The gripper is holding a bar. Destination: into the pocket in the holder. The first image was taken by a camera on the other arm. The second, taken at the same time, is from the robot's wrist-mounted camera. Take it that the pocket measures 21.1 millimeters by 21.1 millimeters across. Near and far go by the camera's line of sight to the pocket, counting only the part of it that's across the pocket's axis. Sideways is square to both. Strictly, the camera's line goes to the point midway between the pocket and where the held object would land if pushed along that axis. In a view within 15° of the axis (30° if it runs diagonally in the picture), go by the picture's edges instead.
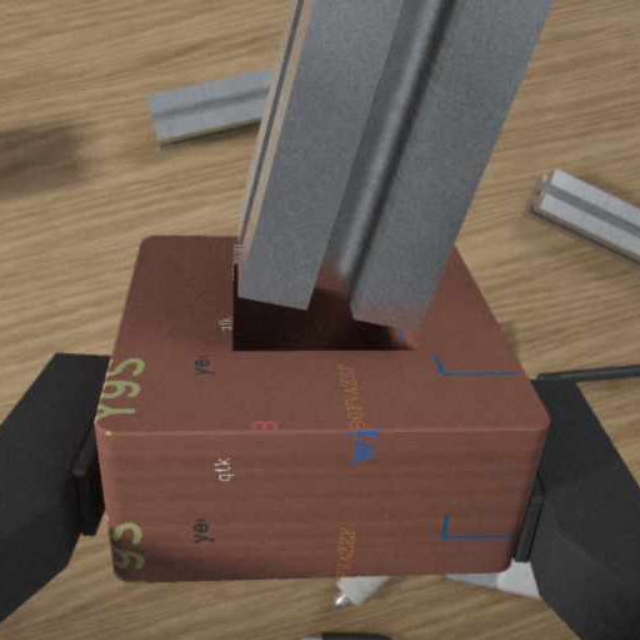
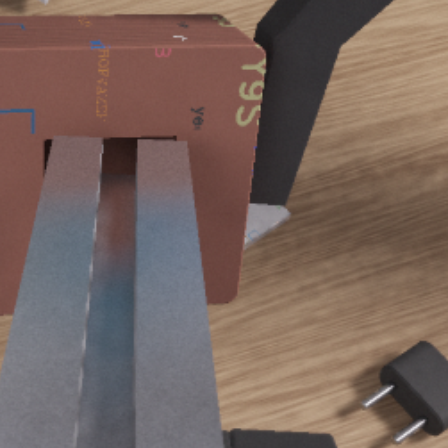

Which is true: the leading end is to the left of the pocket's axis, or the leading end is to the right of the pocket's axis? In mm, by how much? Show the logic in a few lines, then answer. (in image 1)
Leading end at (321, 269), pocket at (318, 303)
Gap along the axis ≈ 6.0 mm
Pushed straight in, it lands at (319, 313)
Its miss has a component of 1.4 px right
Scale that way ≈ 8.15 px/mm
Offset = 1.4 / 8.15 = 0.2 mm
Final answer: right, 0.2 mm

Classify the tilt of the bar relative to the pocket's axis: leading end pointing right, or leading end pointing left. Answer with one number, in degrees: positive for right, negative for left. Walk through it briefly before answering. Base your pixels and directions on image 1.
Leading end at (321, 269)
20 mm back along its center line: (374, 104)
If it were straight, that would be at (332, 97)
The difference has a component of 42.2 px right
At about 9.65 px/mm, that's 42.2 / 9.65 = 4.4 mm
Its back end leans asin(4.4 / 20) = 13° that way, so its leading end points left
Final answer: -13

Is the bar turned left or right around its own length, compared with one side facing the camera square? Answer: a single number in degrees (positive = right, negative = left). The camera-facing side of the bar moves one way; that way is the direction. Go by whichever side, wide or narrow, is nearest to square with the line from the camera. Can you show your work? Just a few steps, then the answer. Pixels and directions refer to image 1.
Across its leading end, its midline runs from (238, 252) to (401, 286)
Square to the camera, that would run from (240, 244) to (403, 295)
So it's rolled about 13° right
Final answer: 13

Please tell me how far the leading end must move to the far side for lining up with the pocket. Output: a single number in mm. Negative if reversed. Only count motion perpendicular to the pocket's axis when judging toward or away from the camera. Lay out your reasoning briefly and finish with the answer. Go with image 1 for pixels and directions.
Image 1: leading end at (321, 269), pocket at (318, 303)
Image 2: leading end at (116, 201), pocket at (108, 201)
Let g be the gap along the axis, d the offset away from image 1's camera, and s the offset to the right in image 1
s ≈ 0.2 mm
In image 1 it looks 4.0 mm out along the axis: 0.87 g + 0.5 d = 4.0
In image 2 it looks 1.2 mm across the axis (right is positive): -0.57 d - 0.82 s = 1.2
Solving: g = 6.0 mm, d = -2.4 mm
Final answer: 2.4
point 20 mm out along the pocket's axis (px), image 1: (327, 146)
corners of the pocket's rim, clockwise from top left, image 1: (233, 264), (388, 265), (418, 350), (232, 351)
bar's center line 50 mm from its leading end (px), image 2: (108, 357)
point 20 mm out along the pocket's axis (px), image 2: (134, 253)
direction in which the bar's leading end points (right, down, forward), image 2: [0.06, -0.50, 0.86]
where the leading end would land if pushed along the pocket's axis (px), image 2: (109, 187)
